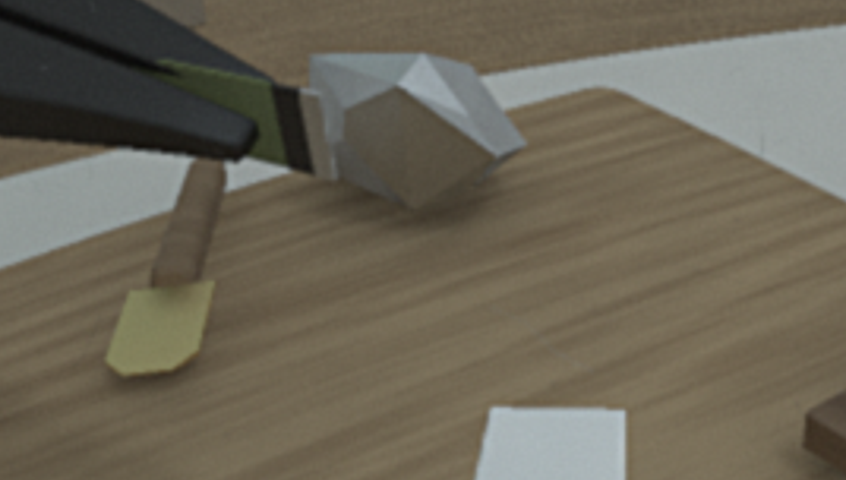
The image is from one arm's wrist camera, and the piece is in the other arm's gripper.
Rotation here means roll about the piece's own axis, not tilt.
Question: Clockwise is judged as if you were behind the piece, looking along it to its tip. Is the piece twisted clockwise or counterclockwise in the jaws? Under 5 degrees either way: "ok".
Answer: Counterclockwise

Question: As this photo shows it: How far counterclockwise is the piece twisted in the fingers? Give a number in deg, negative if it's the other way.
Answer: -15

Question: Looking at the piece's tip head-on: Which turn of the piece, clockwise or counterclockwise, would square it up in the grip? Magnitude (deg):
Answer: Counterclockwise, 15 degrees

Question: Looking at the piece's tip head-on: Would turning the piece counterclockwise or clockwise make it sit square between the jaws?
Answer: Counterclockwise
